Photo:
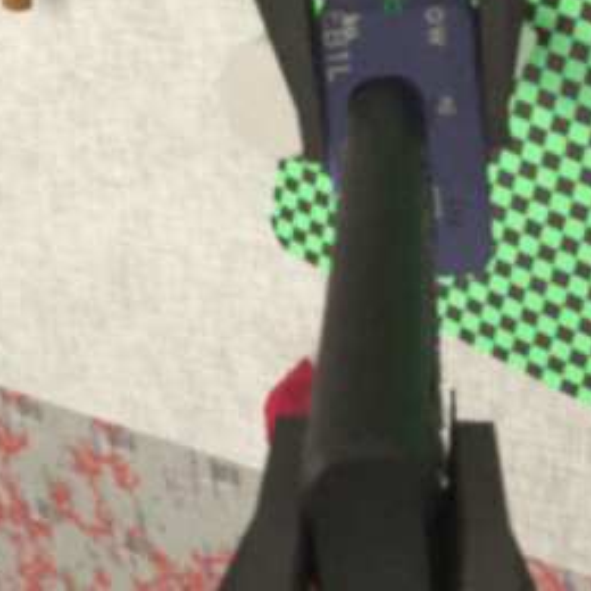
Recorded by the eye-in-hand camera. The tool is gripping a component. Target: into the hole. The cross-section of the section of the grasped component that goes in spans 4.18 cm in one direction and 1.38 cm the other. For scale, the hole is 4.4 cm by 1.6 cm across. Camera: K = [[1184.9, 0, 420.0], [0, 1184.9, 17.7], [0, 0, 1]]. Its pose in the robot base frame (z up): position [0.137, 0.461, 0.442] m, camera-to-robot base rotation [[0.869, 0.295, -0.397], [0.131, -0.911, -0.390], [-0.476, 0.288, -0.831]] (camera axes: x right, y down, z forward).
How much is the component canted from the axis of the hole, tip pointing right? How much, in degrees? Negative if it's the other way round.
0
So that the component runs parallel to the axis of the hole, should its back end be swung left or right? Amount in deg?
0°
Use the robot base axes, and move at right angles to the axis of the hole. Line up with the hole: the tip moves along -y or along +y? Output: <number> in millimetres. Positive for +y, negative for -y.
-2.7
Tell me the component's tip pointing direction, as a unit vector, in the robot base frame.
[-0.47, -0.14, -0.87]
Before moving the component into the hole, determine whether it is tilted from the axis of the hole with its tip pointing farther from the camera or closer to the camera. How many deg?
0°
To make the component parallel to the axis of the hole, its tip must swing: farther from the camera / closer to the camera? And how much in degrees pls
0°
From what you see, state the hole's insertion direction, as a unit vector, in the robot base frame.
[-0.47, -0.14, -0.87]
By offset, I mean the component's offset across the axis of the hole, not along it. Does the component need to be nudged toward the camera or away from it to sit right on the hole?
Away from it
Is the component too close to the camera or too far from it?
Too close
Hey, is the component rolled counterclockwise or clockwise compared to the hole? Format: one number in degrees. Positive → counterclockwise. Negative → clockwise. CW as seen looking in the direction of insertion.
0
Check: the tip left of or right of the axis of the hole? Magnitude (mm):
Left, 0.1 mm
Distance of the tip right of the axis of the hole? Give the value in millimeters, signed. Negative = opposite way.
-0.1
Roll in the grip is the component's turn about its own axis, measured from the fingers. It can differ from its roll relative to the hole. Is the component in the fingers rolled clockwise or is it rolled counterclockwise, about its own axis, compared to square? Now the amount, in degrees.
Counterclockwise, 7°
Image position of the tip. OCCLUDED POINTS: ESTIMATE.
(392, 179)
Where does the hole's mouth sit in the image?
(392, 174)
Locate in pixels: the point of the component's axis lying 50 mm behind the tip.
(388, 301)
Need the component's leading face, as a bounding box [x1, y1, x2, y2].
[358, 87, 425, 267]
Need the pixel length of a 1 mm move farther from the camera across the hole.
4.4
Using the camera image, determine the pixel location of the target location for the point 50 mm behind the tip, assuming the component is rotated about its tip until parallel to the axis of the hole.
(389, 300)
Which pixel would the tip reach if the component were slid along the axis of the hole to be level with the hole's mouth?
(392, 162)
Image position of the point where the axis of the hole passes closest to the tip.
(392, 192)
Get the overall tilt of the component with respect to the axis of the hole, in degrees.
0°
